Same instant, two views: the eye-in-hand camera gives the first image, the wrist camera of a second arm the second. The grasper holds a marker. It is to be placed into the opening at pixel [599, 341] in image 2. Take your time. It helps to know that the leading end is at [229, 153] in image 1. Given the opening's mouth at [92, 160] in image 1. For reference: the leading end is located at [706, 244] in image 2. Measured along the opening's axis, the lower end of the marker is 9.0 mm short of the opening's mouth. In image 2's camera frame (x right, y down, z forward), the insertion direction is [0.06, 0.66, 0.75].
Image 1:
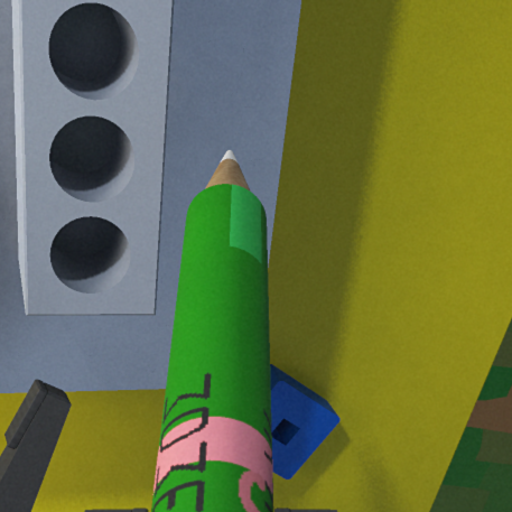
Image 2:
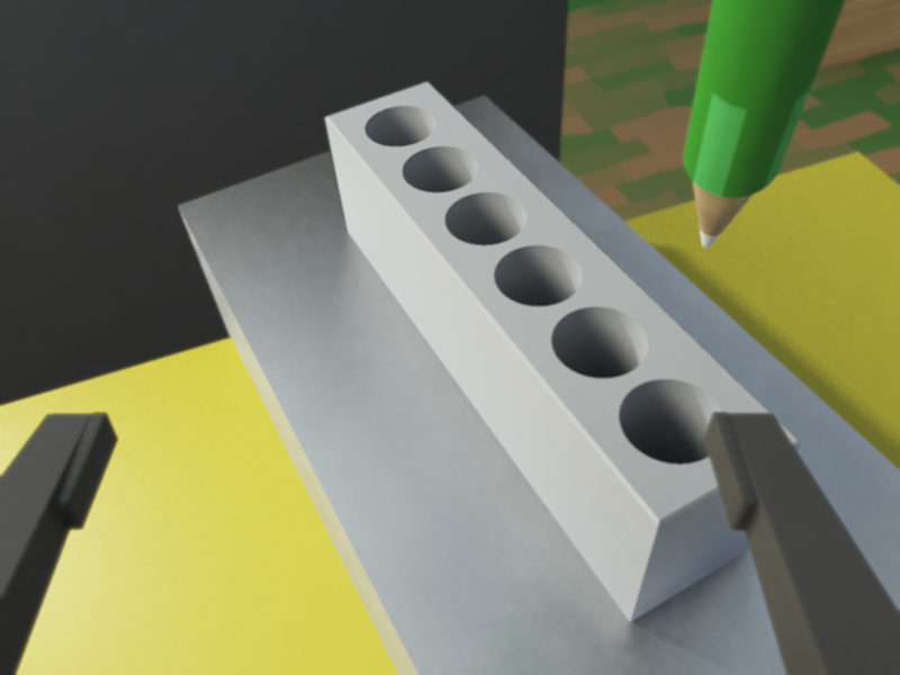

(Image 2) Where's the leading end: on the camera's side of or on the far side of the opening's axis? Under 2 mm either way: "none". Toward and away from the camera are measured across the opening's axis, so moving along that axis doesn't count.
Far side

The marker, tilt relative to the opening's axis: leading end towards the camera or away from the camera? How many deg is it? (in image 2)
20° away

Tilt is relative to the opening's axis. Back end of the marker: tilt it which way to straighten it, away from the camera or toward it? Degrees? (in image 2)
Away from the camera, 20°
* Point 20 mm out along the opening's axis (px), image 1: [102, 179]
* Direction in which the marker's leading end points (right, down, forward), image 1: [0.00, -0.68, 0.73]
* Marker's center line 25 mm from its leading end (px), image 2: [723, 186]
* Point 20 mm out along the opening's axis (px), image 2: [607, 278]
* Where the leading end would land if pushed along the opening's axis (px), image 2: [699, 272]
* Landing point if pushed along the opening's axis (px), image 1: [221, 146]

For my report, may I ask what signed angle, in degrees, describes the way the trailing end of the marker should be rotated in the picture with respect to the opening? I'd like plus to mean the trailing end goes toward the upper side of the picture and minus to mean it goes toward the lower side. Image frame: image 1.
+12°

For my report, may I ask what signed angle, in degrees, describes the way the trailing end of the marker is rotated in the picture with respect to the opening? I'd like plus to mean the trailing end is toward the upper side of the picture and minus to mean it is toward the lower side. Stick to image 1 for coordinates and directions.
-12°
